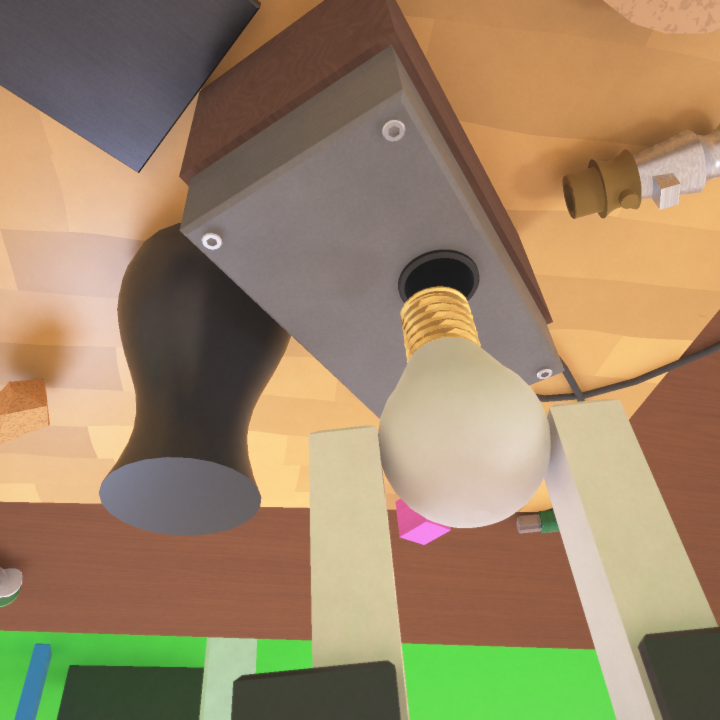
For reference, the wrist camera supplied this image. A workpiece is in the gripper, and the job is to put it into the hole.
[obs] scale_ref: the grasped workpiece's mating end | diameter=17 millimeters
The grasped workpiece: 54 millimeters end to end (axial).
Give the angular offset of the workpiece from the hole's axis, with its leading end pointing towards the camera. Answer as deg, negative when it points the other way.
0
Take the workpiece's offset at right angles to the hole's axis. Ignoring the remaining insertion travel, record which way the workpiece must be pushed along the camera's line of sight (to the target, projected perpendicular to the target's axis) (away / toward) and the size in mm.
Away, 5 mm
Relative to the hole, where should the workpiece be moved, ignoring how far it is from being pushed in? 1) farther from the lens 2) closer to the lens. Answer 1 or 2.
1
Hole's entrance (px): (439, 285)
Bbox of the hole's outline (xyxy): [404, 257, 474, 311]
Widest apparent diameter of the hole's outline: 71 px
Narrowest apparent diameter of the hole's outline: 51 px
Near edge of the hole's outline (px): (433, 259)
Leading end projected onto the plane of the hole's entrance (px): (426, 273)
